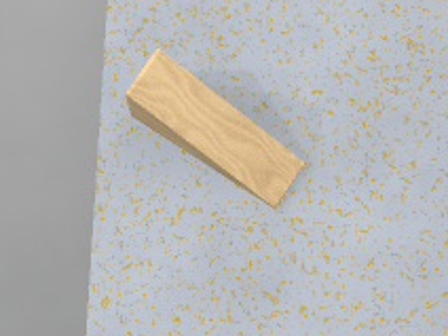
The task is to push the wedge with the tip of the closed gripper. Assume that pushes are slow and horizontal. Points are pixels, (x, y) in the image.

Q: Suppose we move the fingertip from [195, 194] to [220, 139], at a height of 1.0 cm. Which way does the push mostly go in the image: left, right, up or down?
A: up

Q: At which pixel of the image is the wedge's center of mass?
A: [196, 119]

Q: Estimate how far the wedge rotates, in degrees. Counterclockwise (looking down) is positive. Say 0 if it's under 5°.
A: 25
